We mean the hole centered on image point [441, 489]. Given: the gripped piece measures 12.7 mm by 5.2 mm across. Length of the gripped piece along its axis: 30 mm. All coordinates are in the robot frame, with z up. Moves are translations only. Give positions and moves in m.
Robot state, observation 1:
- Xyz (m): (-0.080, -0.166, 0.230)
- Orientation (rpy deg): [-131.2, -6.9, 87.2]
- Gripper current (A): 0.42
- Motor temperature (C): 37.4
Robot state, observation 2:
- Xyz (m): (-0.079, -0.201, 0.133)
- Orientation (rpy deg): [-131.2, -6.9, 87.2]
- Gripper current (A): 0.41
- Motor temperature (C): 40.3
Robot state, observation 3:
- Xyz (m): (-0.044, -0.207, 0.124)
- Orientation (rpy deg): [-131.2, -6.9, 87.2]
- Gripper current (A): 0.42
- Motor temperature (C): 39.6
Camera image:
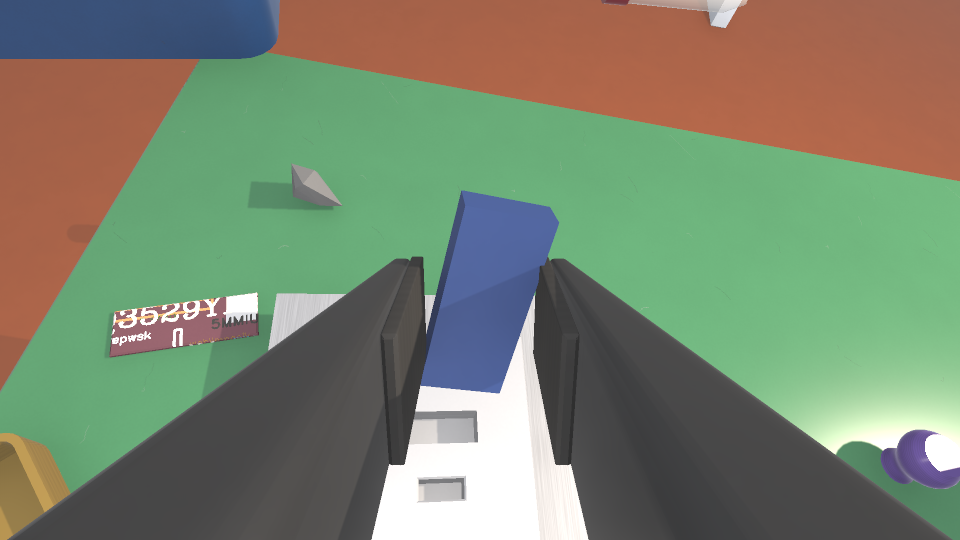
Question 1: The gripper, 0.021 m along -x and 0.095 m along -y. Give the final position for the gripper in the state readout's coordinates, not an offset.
(-0.065, -0.302, 0.124)
